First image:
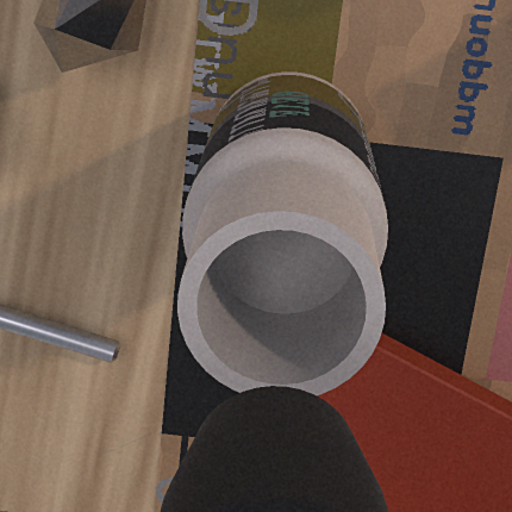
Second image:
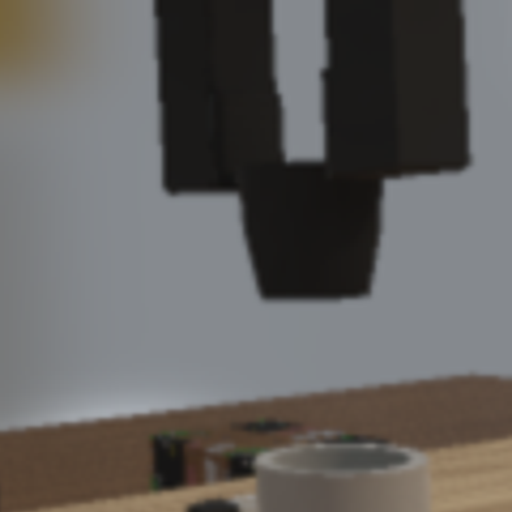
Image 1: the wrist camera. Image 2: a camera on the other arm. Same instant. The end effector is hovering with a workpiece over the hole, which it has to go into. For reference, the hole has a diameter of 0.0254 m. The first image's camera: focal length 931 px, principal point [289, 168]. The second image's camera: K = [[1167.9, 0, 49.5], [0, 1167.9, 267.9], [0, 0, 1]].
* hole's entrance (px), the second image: [340, 458]
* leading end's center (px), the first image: [274, 457]

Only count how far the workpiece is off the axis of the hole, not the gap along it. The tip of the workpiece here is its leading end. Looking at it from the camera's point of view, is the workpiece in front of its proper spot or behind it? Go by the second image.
front

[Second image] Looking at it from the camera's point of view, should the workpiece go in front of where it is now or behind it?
behind
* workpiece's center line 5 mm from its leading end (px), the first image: [274, 483]
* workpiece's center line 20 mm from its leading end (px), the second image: [310, 186]
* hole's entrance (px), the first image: [281, 309]
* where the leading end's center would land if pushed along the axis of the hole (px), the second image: [322, 462]

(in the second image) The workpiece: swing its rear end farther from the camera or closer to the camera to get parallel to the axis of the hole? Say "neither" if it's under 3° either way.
neither

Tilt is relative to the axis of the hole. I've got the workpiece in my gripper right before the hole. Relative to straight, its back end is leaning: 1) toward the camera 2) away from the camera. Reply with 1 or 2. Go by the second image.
1
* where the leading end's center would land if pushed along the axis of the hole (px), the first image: [280, 338]
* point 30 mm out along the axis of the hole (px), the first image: [276, 420]
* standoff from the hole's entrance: 30 mm
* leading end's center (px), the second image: [314, 296]
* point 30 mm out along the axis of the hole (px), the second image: [332, 296]
